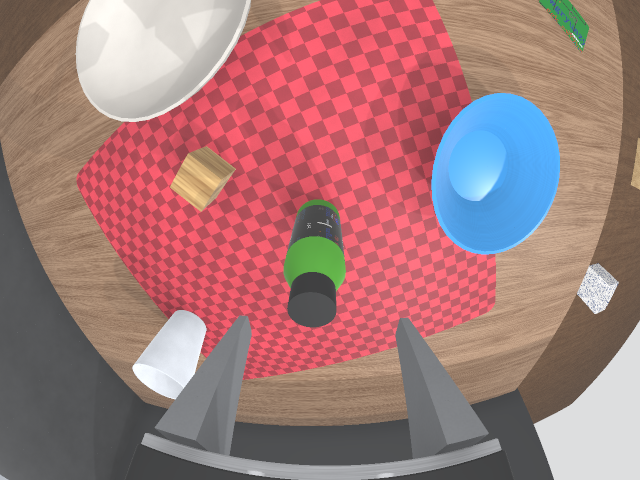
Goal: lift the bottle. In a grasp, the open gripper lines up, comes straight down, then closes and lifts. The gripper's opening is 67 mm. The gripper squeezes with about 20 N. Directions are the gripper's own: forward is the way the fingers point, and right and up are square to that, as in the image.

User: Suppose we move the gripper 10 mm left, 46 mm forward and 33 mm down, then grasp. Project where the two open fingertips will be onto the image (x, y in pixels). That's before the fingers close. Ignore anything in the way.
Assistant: (258, 307) and (359, 310)

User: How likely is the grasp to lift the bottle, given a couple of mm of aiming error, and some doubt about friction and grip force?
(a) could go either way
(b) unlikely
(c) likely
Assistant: a
